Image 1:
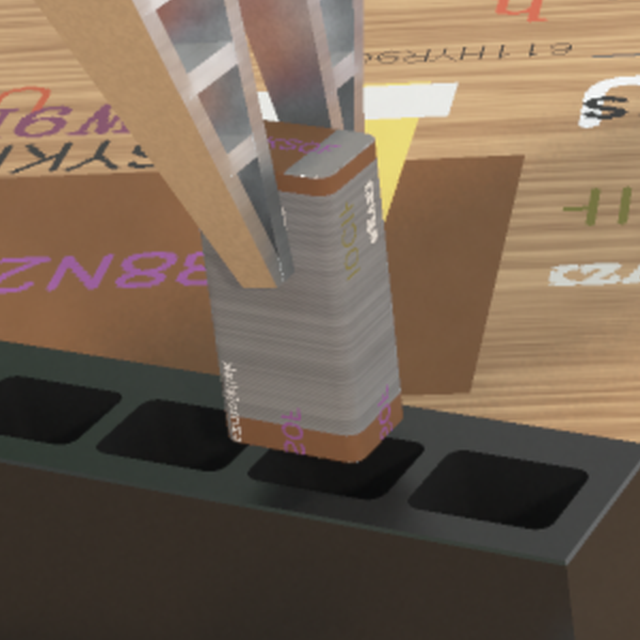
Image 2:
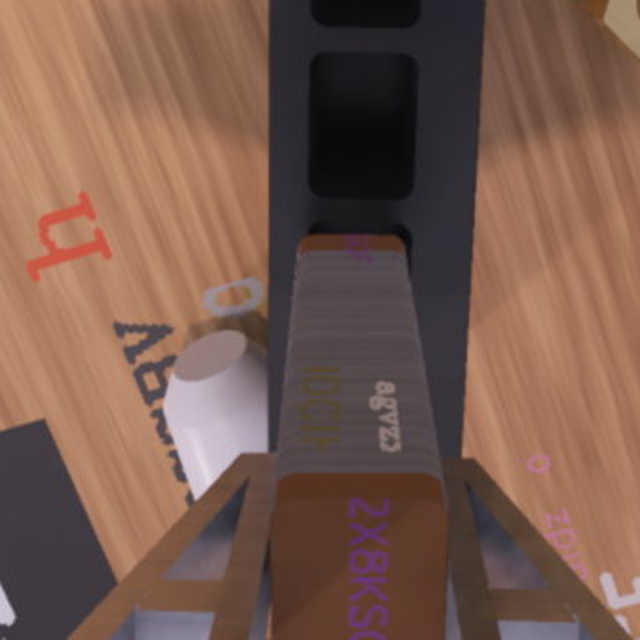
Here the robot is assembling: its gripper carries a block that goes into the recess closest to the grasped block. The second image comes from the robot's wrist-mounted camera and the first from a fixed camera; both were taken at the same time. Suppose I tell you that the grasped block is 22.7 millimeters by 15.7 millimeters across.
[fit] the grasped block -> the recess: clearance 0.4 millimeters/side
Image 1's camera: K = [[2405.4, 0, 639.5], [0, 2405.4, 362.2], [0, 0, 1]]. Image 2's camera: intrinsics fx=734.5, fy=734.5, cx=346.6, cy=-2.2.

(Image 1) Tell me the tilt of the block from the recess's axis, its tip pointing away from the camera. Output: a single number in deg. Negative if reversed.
-1
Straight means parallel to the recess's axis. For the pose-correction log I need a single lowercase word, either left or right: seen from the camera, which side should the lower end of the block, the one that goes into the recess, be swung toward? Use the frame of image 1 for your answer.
right
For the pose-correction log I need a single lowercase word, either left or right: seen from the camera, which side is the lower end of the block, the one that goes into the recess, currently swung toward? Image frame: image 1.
left
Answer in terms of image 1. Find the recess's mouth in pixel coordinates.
(336, 460)
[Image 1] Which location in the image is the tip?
(316, 426)
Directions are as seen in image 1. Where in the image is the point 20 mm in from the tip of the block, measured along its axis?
(302, 307)
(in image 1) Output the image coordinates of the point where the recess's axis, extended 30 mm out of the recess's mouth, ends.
(307, 285)
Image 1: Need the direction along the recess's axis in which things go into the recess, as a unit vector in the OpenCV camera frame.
[0.08, 0.86, 0.50]
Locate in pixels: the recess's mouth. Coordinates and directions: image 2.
(358, 291)
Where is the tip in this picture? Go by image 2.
(350, 304)
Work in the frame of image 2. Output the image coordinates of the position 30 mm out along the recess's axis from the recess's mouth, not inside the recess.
(356, 431)
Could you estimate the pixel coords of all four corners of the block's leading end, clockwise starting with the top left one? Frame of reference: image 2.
(297, 234), (404, 234), (401, 371), (298, 371)
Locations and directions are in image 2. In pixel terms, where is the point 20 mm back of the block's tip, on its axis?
(353, 401)
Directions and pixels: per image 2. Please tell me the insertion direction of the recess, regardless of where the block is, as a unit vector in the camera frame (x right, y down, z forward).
[0.02, -0.16, 0.99]
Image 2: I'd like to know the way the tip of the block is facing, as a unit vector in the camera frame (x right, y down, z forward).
[-0.01, -0.19, 0.98]
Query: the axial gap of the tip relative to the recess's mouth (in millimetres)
6
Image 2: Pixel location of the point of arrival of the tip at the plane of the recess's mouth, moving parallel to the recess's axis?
(351, 280)
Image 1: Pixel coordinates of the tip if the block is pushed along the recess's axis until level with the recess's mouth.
(322, 463)
